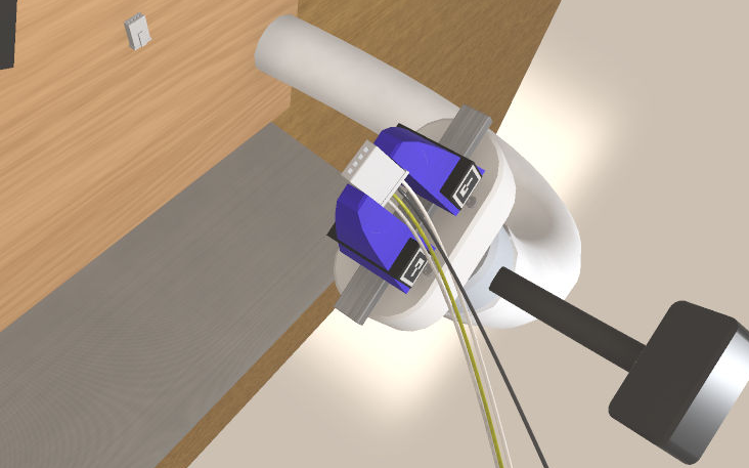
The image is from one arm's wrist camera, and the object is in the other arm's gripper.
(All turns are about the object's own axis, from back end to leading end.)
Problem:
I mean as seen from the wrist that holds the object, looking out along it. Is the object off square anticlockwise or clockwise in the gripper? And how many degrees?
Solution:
7 degrees anticlockwise

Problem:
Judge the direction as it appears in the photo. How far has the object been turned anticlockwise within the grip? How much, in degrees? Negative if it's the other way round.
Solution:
-7
